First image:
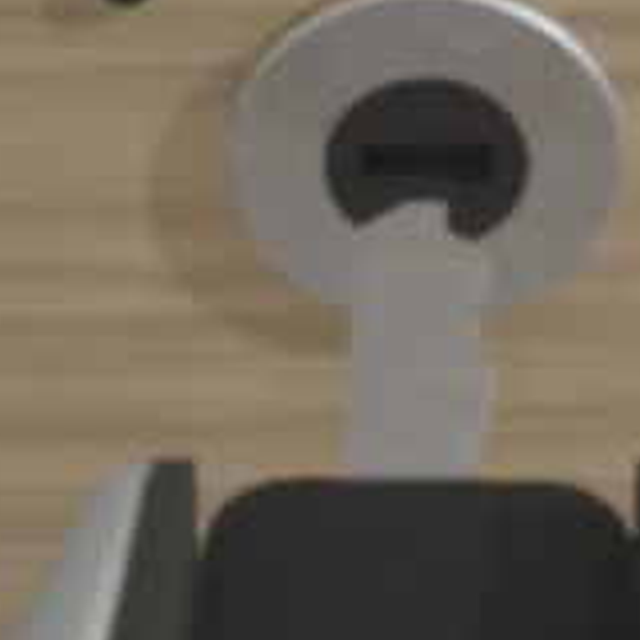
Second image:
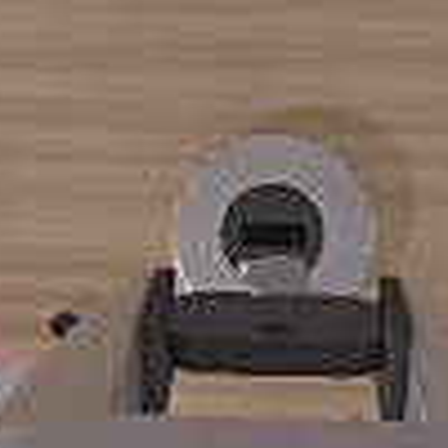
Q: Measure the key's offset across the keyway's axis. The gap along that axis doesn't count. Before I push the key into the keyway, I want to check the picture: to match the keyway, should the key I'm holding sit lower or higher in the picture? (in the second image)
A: higher

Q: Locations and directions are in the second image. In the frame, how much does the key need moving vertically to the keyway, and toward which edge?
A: 2.5 mm, toward the top edge
